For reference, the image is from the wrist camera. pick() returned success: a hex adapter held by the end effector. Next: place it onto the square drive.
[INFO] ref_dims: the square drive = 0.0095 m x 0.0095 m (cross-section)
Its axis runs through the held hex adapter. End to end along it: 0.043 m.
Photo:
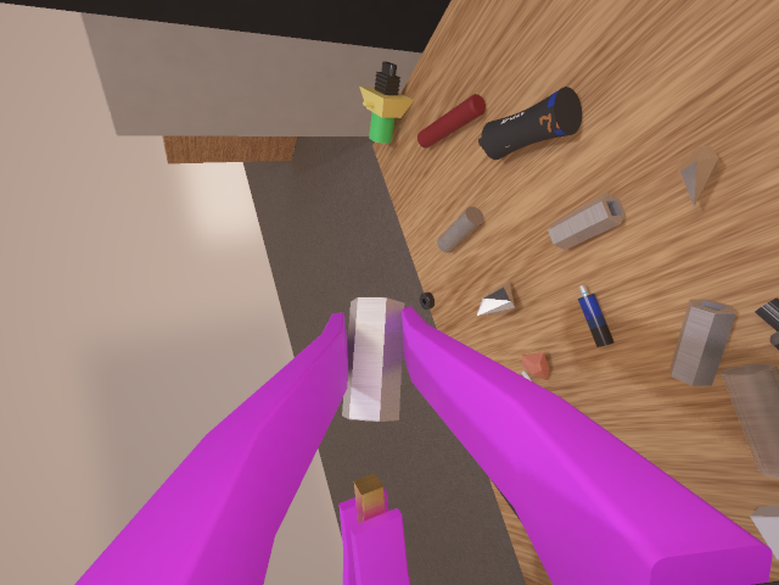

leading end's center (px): (370, 418)
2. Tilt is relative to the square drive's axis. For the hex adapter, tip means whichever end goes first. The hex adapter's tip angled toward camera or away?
toward
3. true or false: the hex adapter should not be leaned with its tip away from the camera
false
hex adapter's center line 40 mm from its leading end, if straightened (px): (360, 312)
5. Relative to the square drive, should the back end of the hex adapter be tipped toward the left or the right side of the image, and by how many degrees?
Toward the left side, 9 degrees
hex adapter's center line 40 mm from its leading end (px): (376, 310)
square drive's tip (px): (368, 483)
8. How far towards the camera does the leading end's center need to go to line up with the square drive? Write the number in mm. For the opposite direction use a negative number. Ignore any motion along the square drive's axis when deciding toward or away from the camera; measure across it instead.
-7.7
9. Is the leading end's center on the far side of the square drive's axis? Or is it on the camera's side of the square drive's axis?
camera's side
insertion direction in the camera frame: [0.07, 0.98, 0.21]
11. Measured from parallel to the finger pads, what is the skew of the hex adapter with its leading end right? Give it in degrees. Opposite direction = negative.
-9
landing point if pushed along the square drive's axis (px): (377, 496)
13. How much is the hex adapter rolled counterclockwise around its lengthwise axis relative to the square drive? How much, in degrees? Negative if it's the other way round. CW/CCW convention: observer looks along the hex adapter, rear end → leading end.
-35
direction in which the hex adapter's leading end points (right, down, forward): [-0.05, 0.98, -0.21]
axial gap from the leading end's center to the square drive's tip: 32.7 mm
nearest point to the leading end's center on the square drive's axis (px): (361, 409)
